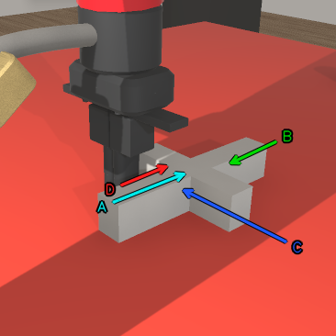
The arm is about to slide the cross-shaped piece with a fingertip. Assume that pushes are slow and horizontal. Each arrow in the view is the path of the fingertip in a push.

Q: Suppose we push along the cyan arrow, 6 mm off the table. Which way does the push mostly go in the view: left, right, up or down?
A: right

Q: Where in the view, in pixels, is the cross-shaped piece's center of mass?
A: (189, 184)

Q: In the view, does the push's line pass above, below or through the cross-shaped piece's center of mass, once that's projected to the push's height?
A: Above it

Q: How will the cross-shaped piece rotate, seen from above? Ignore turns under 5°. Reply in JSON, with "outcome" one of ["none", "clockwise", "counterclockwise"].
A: {"outcome": "clockwise"}
